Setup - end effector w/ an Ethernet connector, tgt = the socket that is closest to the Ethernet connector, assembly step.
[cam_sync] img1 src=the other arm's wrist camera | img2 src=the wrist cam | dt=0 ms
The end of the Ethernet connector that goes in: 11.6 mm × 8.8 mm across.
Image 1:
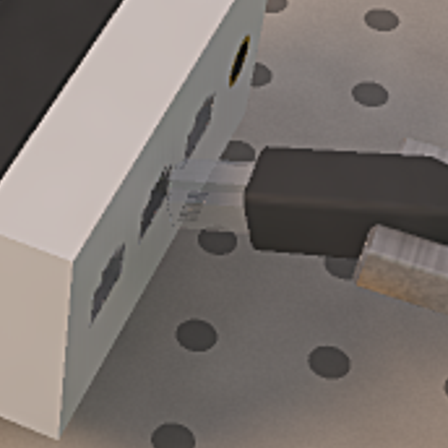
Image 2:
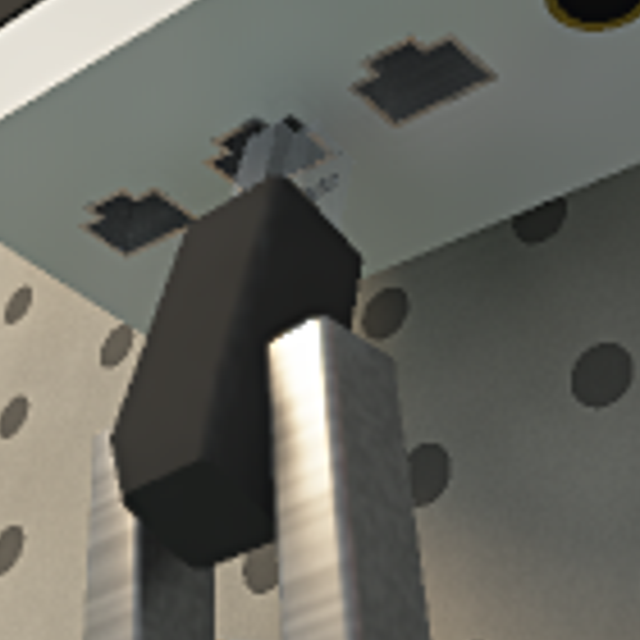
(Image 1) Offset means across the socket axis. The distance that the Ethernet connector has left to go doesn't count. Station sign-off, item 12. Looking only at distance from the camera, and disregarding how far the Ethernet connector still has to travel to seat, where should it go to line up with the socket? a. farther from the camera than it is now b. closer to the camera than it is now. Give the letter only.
b

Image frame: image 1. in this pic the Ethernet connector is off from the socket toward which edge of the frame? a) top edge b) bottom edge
a

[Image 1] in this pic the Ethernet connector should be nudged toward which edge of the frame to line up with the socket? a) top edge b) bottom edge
b

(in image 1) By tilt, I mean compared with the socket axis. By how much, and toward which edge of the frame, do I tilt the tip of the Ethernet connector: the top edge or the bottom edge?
14° toward the top edge

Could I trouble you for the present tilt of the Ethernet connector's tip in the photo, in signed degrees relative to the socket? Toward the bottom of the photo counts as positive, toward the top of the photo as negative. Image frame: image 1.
+14°

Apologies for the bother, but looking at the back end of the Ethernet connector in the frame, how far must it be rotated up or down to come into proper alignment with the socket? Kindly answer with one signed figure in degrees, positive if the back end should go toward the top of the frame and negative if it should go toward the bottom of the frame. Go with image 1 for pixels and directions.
-14°

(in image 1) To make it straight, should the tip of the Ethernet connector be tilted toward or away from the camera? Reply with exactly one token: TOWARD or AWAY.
TOWARD
